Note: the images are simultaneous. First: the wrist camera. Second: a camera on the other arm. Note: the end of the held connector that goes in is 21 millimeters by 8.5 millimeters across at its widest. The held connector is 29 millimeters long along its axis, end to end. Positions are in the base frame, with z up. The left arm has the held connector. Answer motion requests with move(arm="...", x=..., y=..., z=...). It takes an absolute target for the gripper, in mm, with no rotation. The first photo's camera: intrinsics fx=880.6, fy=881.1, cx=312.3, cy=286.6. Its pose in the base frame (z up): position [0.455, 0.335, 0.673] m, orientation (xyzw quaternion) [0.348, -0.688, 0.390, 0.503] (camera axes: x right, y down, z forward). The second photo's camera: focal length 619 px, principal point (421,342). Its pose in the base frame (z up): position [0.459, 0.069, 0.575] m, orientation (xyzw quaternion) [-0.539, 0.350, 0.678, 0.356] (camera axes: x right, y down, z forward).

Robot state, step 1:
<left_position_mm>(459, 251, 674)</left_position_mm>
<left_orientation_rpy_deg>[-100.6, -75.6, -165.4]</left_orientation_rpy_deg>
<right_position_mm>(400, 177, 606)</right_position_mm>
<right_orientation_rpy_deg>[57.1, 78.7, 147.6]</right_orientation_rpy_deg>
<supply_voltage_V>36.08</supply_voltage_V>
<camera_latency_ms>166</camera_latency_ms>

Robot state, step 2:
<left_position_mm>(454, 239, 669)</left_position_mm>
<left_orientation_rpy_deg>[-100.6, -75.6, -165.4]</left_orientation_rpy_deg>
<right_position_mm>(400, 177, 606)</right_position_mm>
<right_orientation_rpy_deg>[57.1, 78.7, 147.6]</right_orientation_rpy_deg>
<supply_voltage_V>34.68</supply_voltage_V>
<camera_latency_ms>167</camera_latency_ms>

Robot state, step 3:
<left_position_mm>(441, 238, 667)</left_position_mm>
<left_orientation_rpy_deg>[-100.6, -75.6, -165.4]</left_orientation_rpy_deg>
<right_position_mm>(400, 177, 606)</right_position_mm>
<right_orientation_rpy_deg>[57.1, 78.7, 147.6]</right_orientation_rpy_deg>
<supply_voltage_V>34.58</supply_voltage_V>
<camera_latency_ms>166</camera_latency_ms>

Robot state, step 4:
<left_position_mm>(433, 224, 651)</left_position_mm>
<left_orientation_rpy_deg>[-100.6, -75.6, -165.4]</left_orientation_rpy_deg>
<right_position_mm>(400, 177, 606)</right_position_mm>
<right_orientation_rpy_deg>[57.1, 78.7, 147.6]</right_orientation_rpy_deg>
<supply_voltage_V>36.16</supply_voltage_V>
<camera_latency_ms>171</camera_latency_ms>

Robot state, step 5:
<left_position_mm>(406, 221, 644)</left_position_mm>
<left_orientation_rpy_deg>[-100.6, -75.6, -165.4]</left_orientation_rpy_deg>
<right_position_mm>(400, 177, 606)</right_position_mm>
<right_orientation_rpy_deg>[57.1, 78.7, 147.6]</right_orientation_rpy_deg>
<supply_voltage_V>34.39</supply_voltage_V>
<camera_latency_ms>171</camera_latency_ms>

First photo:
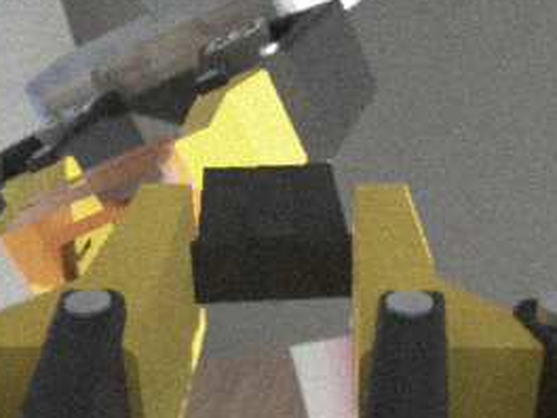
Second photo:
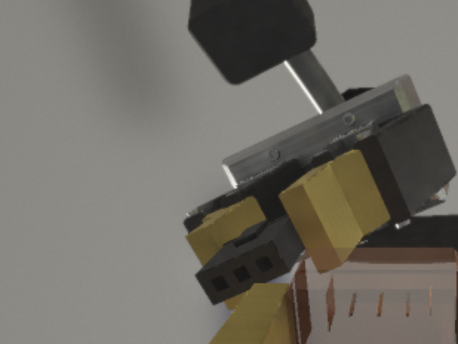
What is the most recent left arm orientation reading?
[-100.6, -75.6, -165.4]
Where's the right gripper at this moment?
(400, 177, 606)
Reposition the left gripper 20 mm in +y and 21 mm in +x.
move(arm="left", x=427, y=241, z=644)
